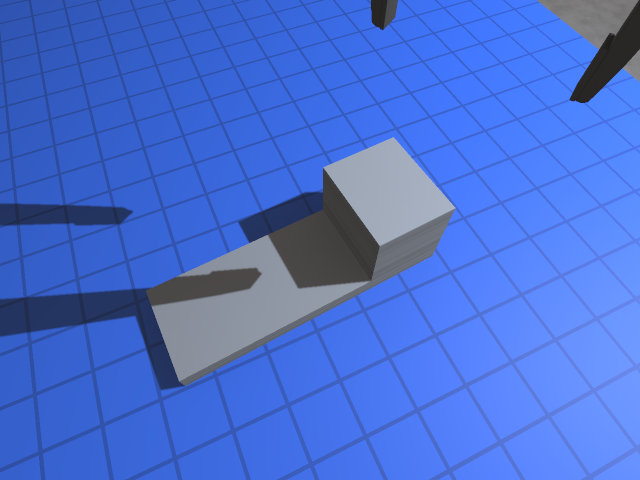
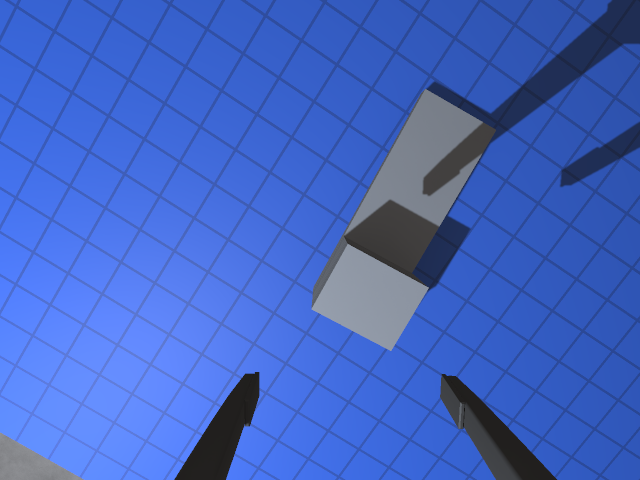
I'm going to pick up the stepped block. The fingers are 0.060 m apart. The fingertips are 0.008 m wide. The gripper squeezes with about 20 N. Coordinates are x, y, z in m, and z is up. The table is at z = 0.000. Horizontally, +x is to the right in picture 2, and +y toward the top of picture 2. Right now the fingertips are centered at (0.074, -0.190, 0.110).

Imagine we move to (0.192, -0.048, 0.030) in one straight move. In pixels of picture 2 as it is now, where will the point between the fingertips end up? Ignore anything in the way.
(573, 34)

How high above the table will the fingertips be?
0.030 m

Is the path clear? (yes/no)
yes

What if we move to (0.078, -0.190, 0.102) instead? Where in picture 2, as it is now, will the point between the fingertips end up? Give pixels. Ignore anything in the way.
(360, 372)

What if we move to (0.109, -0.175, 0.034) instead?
(404, 283)

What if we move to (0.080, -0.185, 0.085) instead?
(361, 339)

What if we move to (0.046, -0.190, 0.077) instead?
(278, 342)
